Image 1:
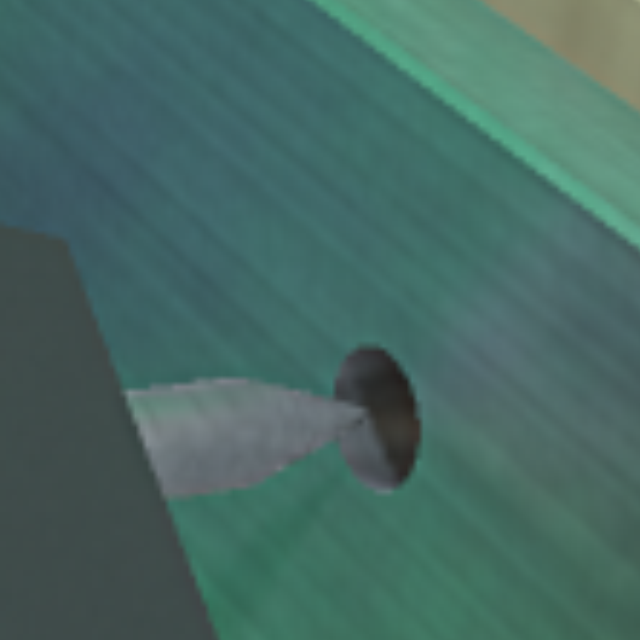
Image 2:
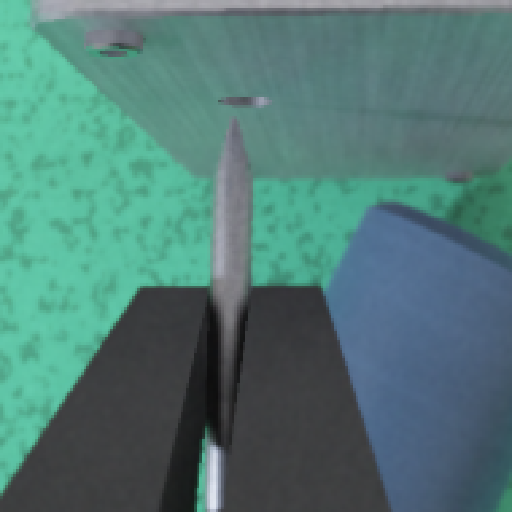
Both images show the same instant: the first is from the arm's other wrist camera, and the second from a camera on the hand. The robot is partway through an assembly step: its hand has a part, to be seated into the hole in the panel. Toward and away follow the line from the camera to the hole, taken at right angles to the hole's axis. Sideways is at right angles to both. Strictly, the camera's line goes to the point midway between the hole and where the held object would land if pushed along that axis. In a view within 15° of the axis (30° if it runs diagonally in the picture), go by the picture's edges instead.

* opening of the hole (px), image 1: (375, 418)
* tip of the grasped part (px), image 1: (362, 414)
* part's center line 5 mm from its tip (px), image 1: (249, 430)
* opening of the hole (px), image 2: (245, 101)
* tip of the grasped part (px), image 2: (234, 117)
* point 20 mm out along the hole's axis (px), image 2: (241, 336)
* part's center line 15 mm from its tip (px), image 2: (230, 293)
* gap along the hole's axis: 2 mm
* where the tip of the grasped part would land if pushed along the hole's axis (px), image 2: (234, 99)
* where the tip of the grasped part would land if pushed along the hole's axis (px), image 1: (397, 408)
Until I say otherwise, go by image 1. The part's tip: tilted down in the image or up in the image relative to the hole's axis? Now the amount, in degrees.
0°
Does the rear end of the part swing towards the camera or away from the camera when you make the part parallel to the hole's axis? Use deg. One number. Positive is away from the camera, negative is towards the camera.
0
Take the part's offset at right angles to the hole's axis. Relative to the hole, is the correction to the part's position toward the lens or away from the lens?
Away from the lens
